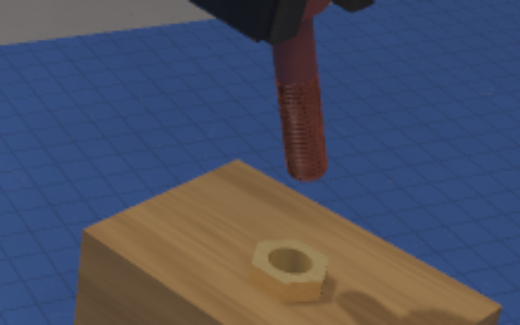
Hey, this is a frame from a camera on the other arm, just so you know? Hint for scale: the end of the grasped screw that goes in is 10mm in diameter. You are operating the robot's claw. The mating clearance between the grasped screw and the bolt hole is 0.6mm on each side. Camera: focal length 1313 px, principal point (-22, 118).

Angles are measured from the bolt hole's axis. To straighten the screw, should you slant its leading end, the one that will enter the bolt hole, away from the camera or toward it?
toward
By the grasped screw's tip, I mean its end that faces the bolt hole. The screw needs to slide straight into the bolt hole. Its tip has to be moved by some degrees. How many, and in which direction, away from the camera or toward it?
17 degrees, toward the camera.
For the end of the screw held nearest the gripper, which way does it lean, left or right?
left
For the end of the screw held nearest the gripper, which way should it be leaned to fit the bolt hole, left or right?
right
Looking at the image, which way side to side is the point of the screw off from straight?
Right
